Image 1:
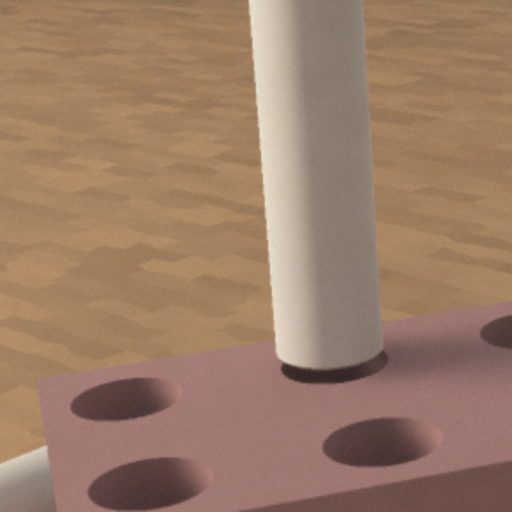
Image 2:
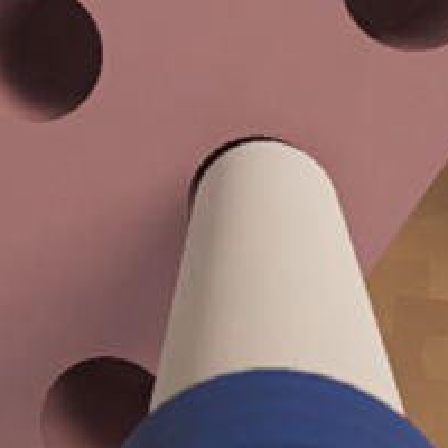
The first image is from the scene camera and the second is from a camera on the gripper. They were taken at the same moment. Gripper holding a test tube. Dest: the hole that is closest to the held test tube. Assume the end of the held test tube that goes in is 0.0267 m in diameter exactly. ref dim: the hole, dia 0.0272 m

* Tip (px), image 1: (330, 352)
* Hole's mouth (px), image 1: (334, 363)
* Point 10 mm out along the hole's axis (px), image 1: (331, 326)
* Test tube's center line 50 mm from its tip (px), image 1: (317, 159)
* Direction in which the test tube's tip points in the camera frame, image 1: [0.04, 0.95, 0.32]
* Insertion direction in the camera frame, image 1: [0.07, 0.94, 0.34]
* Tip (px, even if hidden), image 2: (265, 210)
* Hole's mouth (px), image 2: (258, 206)
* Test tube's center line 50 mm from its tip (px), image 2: (270, 316)
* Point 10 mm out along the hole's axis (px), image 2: (259, 220)
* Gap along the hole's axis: 2.6 mm
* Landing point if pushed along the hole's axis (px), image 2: (265, 207)
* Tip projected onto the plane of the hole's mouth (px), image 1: (331, 362)

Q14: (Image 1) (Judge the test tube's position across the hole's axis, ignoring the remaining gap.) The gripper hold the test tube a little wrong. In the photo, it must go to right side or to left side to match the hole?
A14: Right side

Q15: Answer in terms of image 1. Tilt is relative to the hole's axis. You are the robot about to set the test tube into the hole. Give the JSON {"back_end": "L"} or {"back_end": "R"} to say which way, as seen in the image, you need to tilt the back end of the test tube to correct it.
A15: {"back_end": "L"}

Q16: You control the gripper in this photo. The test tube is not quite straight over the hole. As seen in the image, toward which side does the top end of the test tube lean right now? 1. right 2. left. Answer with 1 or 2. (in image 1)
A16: 1

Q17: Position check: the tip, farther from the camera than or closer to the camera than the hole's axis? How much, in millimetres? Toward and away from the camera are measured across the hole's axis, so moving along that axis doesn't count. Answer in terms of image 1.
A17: Farther, 1.0 mm

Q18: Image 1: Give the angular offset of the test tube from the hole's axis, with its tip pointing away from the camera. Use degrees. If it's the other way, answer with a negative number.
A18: -1
